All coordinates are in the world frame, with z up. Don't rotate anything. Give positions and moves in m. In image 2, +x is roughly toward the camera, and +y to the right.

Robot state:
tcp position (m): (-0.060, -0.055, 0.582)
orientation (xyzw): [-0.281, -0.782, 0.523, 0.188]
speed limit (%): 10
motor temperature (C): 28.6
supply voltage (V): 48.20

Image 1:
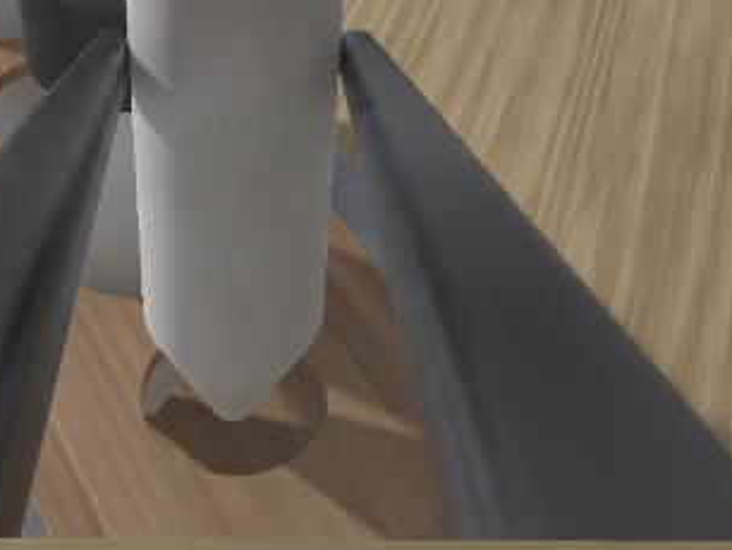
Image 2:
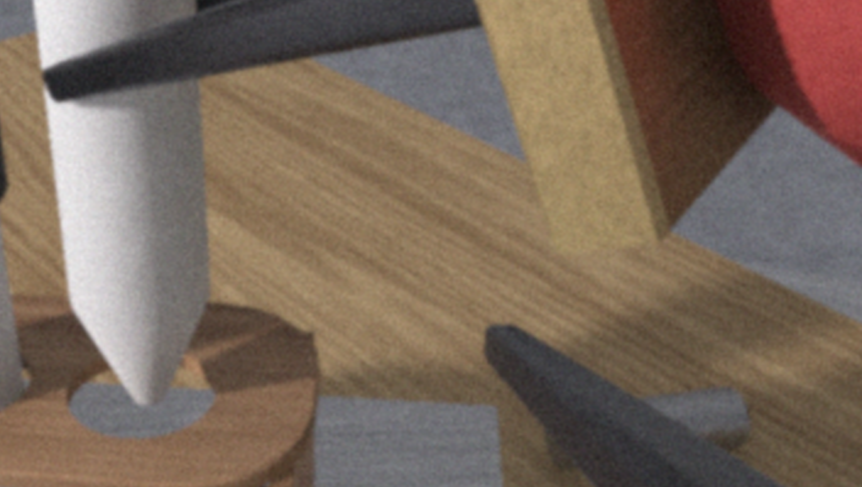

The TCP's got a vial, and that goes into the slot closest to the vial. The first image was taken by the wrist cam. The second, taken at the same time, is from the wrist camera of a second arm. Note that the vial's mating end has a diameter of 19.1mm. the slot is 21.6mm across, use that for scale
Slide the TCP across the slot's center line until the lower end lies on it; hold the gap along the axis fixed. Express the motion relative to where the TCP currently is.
(-0.001, -0.001, 0.000)
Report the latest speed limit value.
10%
